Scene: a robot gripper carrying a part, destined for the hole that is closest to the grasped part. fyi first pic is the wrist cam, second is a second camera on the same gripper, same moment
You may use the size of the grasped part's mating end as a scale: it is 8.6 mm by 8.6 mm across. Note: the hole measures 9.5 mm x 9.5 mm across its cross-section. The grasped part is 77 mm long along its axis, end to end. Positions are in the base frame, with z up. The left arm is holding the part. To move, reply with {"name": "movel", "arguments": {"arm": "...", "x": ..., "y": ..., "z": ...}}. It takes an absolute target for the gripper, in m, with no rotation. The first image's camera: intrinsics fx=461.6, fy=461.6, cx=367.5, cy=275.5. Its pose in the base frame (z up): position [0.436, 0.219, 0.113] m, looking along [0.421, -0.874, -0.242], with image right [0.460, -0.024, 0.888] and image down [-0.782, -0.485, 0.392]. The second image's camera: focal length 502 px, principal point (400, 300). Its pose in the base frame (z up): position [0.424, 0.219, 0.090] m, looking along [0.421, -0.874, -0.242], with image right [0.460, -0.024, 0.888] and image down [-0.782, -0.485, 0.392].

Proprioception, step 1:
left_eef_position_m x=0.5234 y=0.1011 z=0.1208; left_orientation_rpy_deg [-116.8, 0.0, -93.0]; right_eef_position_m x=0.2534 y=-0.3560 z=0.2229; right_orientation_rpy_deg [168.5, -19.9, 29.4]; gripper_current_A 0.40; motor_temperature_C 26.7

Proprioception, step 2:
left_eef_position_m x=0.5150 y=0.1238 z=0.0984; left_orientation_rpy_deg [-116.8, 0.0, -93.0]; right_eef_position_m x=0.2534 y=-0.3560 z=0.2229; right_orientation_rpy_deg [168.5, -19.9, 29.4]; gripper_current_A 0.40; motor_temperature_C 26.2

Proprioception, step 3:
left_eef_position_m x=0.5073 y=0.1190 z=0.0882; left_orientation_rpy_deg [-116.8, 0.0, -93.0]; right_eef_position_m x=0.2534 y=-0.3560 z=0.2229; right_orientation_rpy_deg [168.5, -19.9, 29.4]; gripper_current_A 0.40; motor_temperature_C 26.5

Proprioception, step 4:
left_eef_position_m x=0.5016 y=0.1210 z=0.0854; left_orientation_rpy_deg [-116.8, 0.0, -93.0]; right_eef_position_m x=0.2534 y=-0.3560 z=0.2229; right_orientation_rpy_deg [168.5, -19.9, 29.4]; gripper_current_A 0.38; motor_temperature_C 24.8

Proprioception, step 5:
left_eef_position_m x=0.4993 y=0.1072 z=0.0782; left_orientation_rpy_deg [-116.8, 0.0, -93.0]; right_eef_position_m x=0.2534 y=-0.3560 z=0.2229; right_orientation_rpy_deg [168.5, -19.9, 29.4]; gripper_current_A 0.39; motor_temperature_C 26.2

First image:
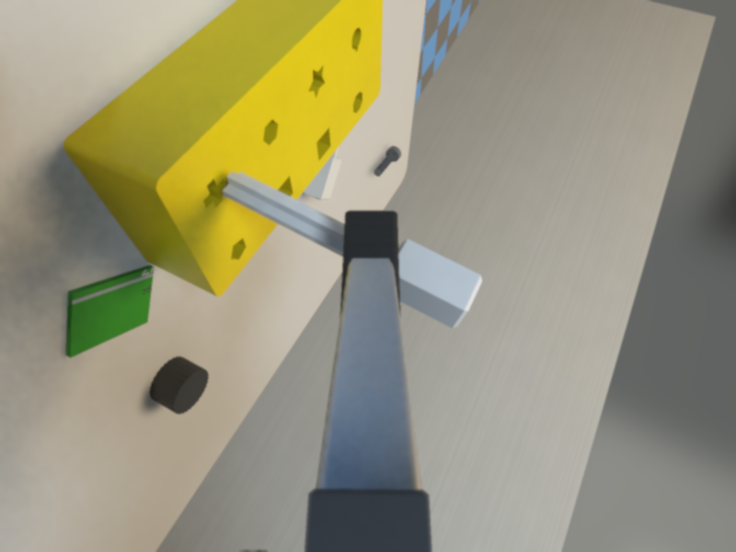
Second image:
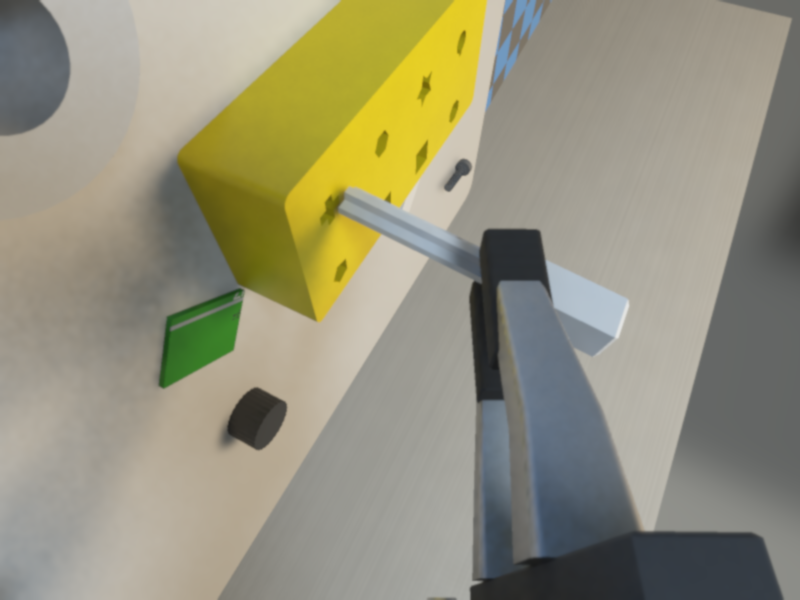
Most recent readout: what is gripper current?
0.39 A
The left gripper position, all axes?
x=0.4993 y=0.1072 z=0.0782
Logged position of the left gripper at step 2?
x=0.5150 y=0.1238 z=0.0984
